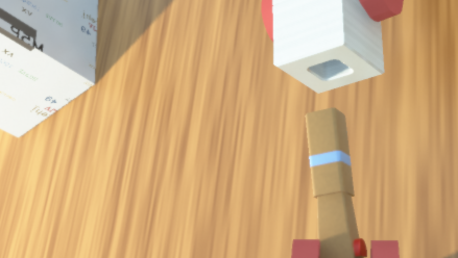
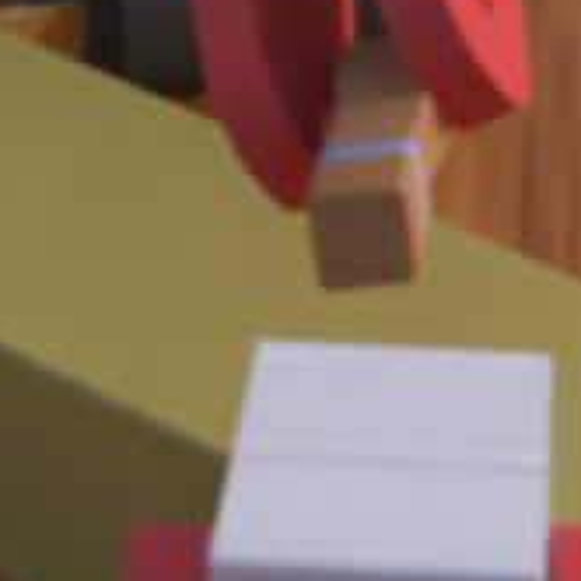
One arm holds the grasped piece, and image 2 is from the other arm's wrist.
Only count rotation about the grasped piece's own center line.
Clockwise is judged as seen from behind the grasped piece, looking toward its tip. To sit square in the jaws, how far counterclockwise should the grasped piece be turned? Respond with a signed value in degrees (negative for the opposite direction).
-20
